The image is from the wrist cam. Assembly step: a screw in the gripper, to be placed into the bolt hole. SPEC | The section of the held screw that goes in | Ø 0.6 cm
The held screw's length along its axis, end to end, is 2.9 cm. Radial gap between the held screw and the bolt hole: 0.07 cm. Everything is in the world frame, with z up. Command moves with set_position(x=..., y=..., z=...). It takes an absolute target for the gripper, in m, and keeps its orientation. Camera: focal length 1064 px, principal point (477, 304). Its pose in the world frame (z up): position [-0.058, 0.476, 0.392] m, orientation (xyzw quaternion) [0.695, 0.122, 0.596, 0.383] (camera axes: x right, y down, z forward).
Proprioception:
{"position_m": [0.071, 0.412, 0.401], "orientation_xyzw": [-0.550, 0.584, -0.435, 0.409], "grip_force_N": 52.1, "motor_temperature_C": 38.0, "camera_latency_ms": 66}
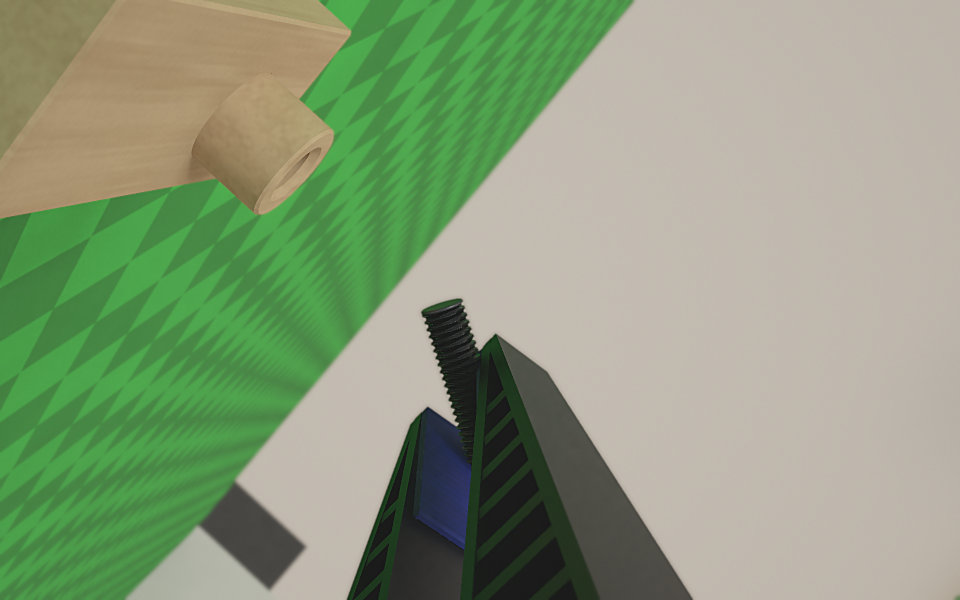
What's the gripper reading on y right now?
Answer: 0.412
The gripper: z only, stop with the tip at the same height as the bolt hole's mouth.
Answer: set_position(x=0.071, y=0.412, z=0.376)
